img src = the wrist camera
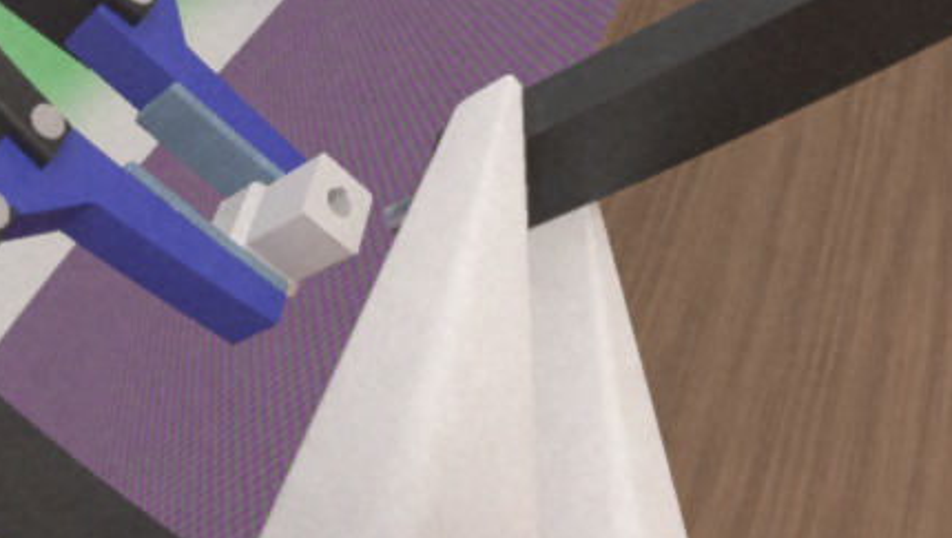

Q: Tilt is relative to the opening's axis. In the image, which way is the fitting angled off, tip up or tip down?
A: Tip up

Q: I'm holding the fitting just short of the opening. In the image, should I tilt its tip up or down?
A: Down

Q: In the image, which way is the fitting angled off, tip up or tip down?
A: Tip up

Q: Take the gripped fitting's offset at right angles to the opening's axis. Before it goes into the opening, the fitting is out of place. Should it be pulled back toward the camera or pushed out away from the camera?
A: Pushed out

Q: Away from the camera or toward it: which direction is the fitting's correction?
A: Away from the camera.

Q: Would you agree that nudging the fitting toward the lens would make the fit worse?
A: Yes

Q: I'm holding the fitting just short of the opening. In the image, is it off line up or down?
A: down

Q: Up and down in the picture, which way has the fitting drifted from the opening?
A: Down
